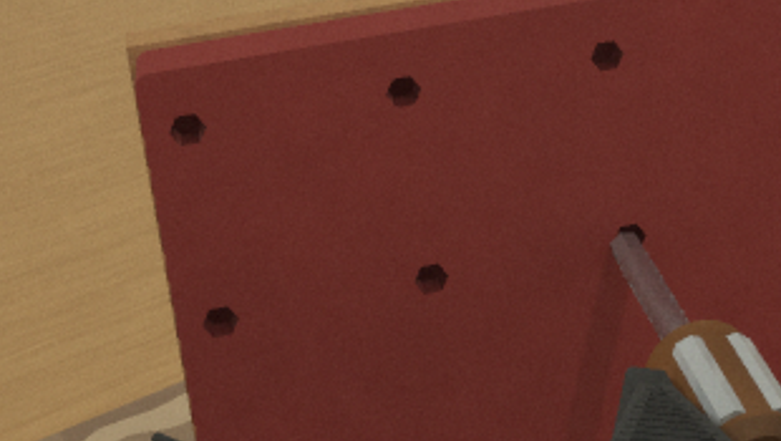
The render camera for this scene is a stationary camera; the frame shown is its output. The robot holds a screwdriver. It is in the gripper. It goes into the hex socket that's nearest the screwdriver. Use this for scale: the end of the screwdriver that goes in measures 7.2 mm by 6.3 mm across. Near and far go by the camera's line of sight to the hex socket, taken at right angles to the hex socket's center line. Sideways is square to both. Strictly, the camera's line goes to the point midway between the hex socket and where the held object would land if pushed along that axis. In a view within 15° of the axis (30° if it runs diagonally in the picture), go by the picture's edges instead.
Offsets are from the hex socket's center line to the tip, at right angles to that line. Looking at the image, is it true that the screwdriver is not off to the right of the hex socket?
Yes

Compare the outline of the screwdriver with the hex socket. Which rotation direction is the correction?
Counterclockwise

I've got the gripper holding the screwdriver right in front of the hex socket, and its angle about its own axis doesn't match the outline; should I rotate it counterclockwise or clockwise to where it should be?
Rotate it 18.7° counterclockwise.

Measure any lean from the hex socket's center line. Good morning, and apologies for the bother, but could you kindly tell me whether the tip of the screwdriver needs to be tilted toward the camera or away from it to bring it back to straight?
Away

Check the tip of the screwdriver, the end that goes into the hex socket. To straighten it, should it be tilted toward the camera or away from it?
Away from it
